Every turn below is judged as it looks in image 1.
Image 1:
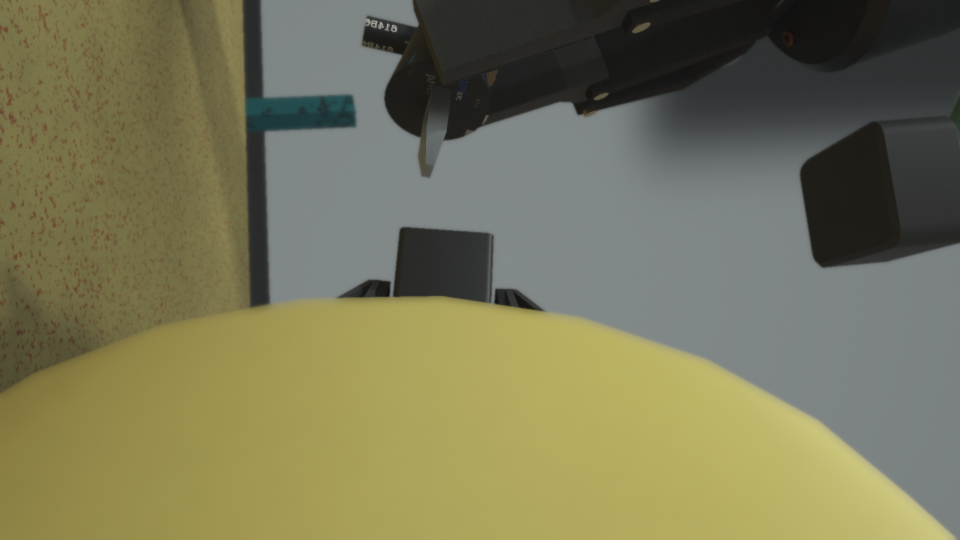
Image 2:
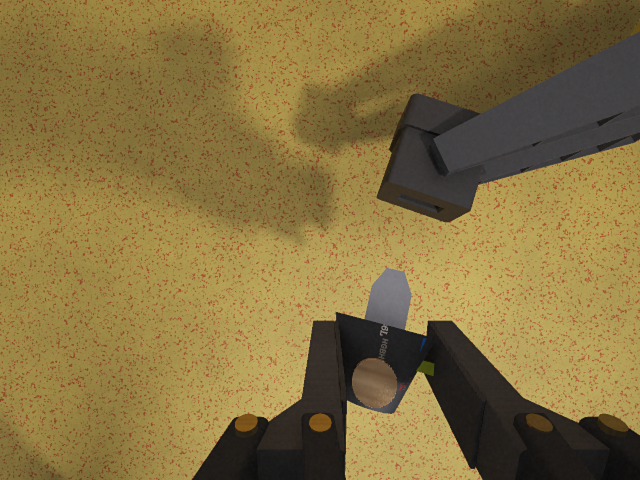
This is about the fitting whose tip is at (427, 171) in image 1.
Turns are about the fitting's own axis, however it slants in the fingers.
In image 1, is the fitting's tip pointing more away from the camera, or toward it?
toward
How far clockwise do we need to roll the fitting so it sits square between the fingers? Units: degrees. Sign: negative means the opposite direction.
-8
